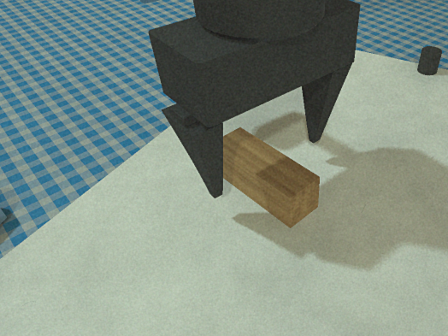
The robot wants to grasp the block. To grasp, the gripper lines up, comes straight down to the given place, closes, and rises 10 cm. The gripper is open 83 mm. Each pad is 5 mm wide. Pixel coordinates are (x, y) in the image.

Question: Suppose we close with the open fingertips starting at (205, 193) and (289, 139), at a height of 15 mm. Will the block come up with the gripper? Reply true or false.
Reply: true
